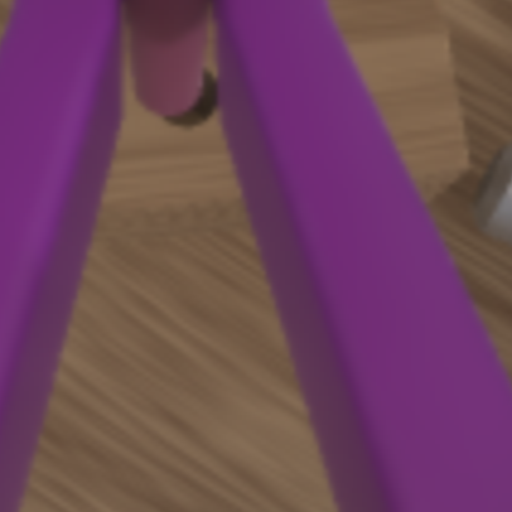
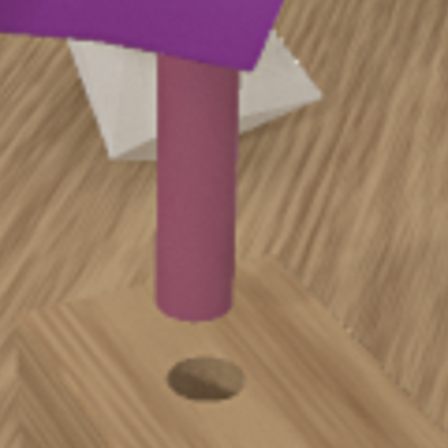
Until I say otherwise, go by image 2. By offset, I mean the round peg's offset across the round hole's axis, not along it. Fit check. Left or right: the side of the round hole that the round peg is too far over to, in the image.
Left
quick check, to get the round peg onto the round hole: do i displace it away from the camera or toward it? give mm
toward the camera, 2.5 mm
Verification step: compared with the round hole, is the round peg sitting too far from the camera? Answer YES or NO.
YES
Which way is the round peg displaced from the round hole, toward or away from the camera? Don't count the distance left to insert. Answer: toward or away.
away
